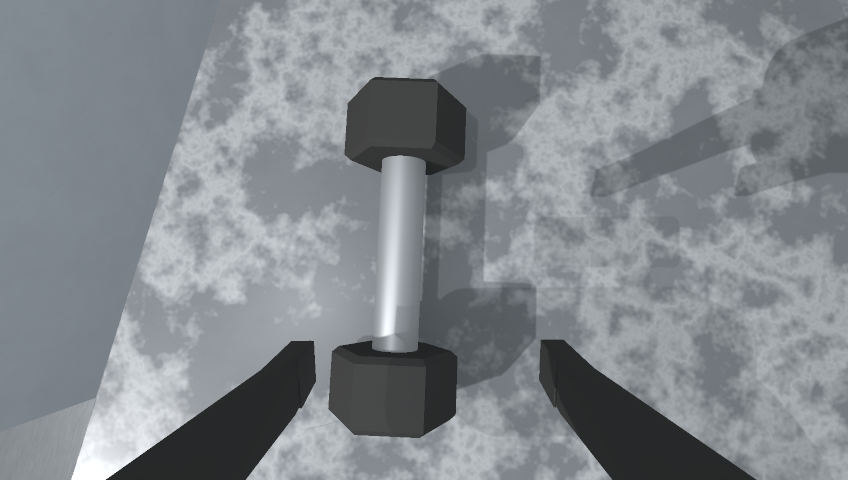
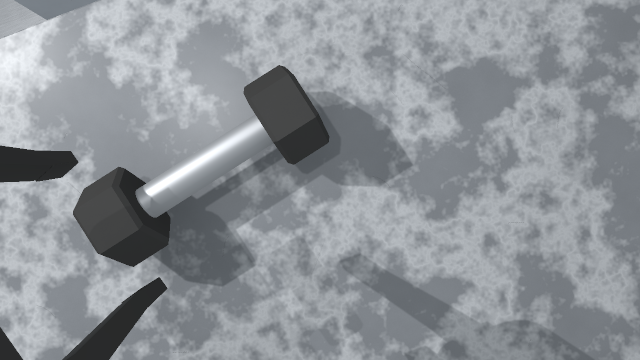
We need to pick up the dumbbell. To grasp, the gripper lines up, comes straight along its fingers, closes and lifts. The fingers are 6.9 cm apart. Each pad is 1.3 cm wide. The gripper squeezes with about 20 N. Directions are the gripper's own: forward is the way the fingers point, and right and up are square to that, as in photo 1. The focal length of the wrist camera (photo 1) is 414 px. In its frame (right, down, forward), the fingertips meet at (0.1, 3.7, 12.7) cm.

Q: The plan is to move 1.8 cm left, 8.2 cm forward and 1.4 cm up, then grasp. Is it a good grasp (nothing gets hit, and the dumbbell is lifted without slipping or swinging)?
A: No
